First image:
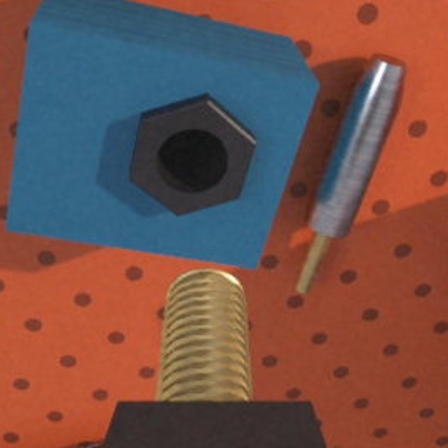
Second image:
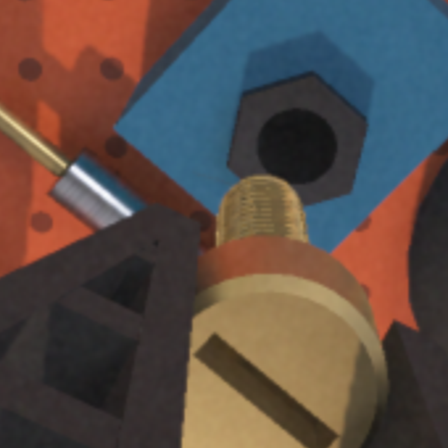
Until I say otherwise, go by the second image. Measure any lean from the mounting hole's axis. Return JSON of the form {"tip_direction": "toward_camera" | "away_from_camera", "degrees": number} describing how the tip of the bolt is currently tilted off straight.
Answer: {"tip_direction": "away_from_camera", "degrees": 3.9}
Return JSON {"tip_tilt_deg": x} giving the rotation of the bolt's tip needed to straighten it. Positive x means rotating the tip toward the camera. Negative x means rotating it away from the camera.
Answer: {"tip_tilt_deg": 3.9}
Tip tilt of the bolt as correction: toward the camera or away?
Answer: As correction, the tip should be tilted 3.9° toward the camera.
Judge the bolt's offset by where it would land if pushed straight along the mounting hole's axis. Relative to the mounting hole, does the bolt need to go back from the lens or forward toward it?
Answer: Back from the lens, 1.7 mm.
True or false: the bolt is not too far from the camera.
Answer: True
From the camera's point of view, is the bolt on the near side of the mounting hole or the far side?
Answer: The near side.
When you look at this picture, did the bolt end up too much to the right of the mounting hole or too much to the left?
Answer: left
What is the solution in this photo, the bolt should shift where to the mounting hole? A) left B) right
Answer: B
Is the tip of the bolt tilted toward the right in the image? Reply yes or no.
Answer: no
